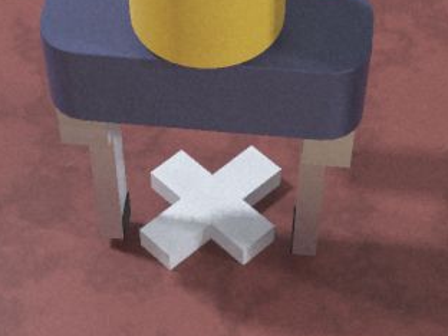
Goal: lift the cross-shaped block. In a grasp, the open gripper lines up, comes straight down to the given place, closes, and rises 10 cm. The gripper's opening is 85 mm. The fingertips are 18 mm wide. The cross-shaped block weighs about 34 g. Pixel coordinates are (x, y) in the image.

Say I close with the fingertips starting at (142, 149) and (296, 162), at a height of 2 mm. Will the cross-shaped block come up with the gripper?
No
